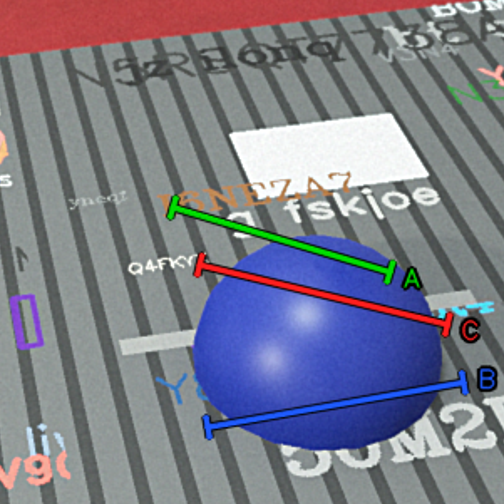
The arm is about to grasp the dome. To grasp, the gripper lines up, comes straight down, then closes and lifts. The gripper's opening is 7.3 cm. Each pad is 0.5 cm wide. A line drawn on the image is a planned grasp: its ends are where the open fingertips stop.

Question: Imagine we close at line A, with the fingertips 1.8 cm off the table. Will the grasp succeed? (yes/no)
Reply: no
